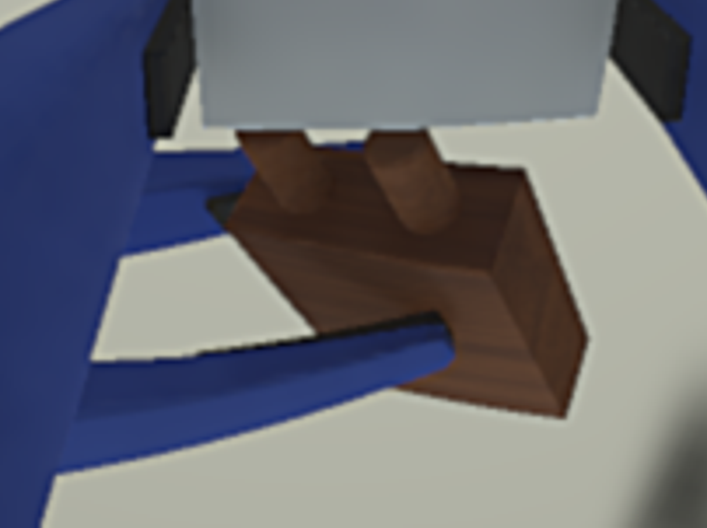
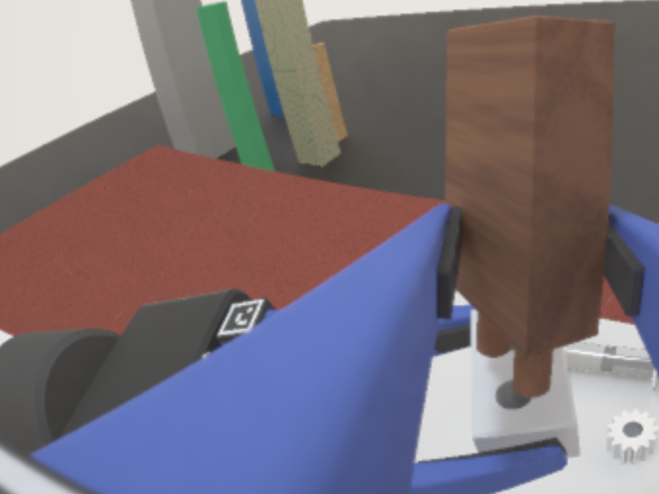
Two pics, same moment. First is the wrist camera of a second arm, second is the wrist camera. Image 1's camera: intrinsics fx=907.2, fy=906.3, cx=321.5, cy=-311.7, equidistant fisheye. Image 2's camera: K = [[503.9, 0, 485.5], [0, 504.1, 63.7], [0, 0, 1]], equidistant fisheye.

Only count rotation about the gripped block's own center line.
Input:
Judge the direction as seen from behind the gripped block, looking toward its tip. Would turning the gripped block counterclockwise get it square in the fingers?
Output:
no
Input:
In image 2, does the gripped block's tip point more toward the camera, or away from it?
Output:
away
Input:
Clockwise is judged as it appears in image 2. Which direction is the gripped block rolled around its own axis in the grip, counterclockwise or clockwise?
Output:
counterclockwise
